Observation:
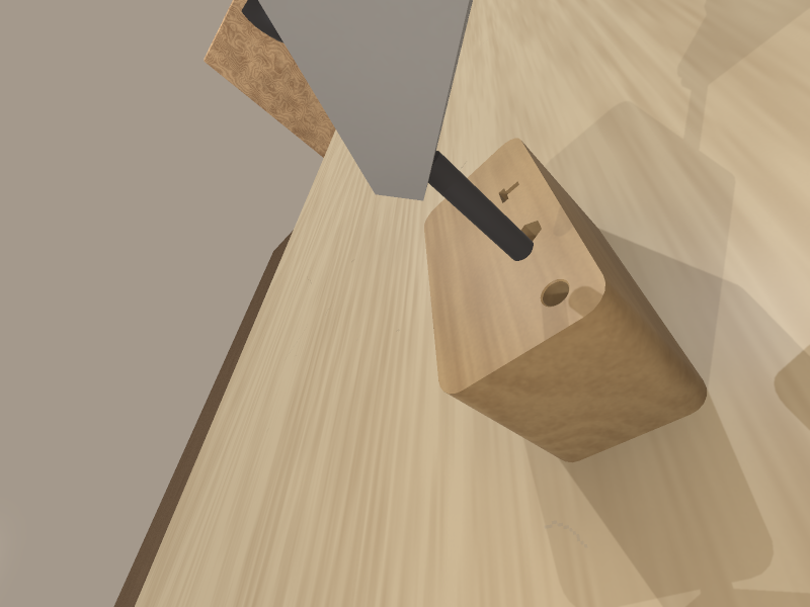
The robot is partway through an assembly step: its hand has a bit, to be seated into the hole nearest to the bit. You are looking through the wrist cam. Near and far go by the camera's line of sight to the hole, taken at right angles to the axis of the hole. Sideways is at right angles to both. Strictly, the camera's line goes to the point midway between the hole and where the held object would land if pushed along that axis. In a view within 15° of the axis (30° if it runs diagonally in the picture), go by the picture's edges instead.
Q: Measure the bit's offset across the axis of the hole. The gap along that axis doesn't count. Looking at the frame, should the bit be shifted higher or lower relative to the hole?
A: Lower
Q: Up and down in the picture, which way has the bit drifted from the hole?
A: Up
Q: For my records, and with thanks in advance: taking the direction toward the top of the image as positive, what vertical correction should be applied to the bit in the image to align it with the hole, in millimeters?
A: -1.6 mm
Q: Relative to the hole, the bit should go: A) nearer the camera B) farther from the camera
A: A
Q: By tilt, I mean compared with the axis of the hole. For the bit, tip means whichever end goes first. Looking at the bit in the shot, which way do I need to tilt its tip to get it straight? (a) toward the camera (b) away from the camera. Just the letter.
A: b
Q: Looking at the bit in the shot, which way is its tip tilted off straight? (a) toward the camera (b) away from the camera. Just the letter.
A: a
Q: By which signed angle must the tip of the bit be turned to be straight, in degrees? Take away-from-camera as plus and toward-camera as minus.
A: +2°
